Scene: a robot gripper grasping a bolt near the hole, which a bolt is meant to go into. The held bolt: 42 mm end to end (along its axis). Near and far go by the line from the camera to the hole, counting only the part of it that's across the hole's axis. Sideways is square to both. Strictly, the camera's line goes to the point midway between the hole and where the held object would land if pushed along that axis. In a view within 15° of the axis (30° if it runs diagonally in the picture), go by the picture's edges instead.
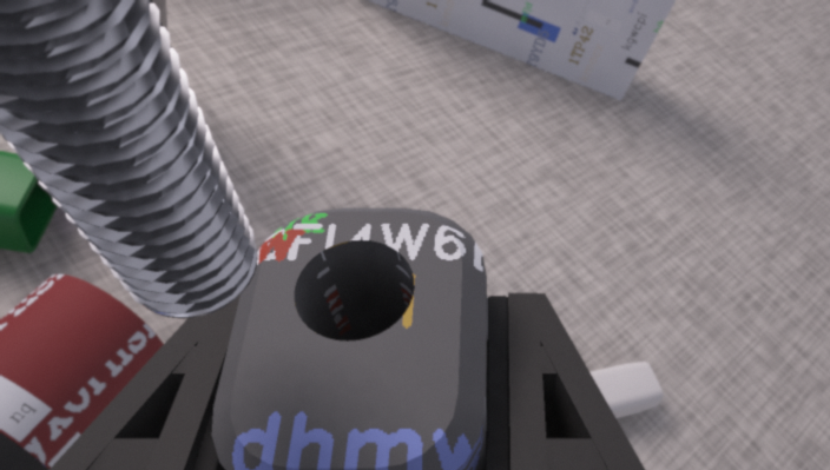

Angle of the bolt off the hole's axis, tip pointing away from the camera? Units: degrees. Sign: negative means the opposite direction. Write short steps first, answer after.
If it were straight, the bolt would be seen about 41° from end-on
It's seen about 36° from end-on
Its tail end leans 41 - 36 = 5° towards the camera, so its tip points away from the camera
Answer: +5

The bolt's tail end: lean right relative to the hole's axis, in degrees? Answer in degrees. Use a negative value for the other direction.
+2

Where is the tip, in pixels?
[194, 265]

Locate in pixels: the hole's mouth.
[354, 288]

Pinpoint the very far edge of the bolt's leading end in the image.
[175, 219]

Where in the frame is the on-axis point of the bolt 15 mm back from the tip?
[115, 134]

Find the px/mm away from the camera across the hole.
8.7

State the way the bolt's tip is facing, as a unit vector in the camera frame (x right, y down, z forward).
[-0.08, 0.49, 0.87]

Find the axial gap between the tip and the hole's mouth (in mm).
10.9

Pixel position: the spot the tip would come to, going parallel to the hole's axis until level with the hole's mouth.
[239, 332]

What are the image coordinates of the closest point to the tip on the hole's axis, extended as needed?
[331, 217]
